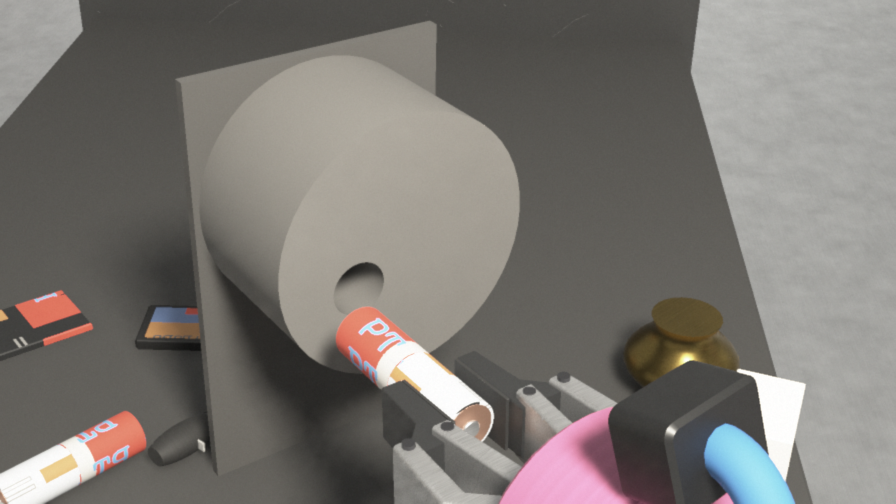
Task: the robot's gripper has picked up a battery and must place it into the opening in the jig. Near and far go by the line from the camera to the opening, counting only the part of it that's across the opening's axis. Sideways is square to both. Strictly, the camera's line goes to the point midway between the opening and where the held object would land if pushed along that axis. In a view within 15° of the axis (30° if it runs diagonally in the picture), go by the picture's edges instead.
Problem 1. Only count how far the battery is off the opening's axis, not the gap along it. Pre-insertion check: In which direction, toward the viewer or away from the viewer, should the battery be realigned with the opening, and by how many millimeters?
Away from the viewer, 8.1 mm
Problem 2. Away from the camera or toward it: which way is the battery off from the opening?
toward
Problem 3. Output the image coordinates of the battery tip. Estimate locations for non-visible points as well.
[359, 331]
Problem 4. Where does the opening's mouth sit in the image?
[359, 288]
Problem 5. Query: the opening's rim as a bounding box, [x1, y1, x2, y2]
[333, 262, 383, 315]
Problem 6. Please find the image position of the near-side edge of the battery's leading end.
[344, 318]
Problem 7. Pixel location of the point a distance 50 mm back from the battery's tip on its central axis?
[435, 398]
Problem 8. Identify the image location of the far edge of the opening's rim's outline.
[374, 302]
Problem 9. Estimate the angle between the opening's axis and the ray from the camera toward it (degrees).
44°
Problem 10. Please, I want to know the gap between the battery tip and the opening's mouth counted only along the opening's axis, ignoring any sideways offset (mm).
23.7 mm
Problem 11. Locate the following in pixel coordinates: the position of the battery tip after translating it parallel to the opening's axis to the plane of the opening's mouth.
[327, 302]
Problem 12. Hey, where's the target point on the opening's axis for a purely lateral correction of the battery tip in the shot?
[391, 316]
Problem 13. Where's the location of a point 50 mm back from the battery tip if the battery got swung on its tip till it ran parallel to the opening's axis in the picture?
[435, 398]
